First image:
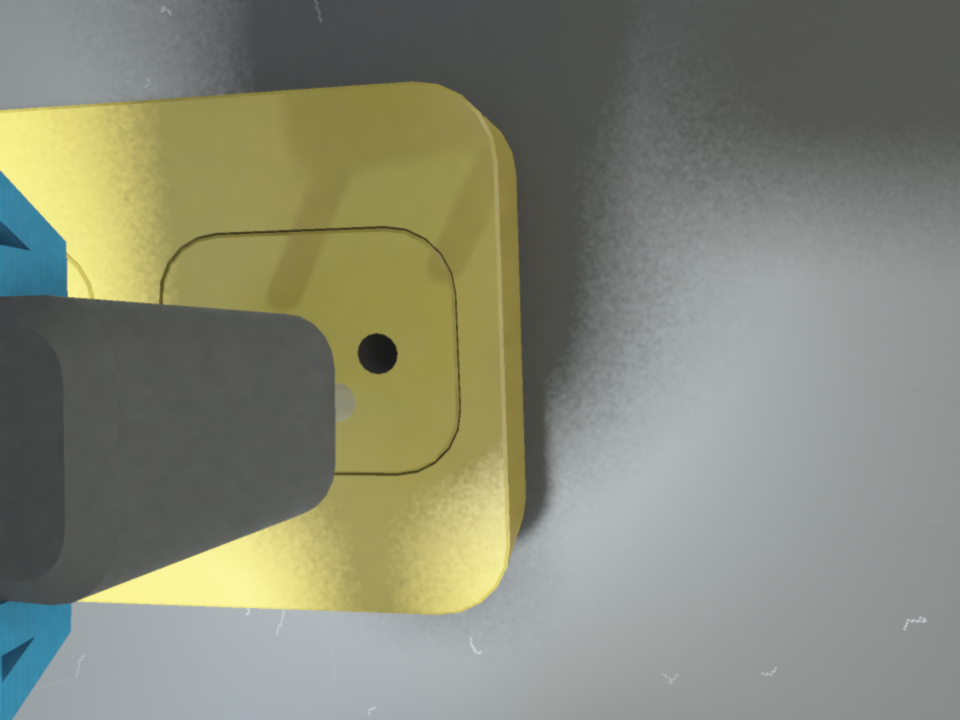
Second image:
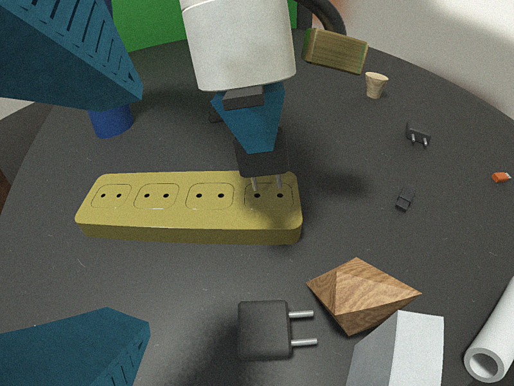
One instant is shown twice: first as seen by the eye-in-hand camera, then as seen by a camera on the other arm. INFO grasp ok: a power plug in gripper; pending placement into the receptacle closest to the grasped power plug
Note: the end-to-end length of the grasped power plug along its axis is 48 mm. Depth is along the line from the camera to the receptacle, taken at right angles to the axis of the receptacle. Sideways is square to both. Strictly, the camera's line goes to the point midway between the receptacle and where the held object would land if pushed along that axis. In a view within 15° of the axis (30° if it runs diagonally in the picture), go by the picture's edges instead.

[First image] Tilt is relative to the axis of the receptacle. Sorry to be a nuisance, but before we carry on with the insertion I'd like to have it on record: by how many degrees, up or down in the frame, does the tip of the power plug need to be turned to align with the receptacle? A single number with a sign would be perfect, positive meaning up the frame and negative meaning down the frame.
+10°
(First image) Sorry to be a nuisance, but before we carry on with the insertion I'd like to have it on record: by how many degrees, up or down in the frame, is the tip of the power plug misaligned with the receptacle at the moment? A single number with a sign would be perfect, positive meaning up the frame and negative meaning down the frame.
-10°
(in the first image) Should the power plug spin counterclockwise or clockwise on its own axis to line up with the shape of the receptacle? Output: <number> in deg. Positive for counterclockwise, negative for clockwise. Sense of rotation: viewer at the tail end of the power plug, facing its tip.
0
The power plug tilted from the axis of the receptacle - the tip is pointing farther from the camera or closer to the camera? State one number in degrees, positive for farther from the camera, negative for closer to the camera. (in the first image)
-5
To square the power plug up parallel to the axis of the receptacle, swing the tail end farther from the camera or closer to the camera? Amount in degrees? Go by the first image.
5° closer
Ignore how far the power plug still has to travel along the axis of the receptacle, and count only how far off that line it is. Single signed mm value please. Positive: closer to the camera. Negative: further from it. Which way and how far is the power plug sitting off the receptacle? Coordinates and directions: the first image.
-2.3
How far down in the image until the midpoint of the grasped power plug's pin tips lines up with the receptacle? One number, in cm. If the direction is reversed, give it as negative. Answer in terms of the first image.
-0.33
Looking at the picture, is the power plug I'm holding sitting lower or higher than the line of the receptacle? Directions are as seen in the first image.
lower
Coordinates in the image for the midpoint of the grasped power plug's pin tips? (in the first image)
[266, 401]
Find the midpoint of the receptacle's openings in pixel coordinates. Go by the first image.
[307, 354]
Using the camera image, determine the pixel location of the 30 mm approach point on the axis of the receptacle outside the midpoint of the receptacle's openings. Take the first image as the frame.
[191, 399]
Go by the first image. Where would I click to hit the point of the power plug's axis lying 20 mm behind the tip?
[152, 413]
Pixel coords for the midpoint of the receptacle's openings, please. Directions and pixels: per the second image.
[268, 195]
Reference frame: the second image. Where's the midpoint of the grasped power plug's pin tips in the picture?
[267, 188]
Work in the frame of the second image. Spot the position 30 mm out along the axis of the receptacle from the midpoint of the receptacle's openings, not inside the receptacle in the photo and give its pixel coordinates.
[269, 166]
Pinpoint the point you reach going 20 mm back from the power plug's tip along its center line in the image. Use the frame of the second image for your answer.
[264, 167]
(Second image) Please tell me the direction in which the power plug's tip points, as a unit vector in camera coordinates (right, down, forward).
[0.15, 0.80, 0.58]
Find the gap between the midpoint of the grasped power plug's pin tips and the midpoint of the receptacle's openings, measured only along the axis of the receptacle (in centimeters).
1.12
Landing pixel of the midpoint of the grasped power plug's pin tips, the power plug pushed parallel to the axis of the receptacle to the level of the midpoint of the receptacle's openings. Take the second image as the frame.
[267, 198]
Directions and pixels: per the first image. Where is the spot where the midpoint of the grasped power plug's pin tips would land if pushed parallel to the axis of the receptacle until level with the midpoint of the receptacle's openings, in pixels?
[301, 384]
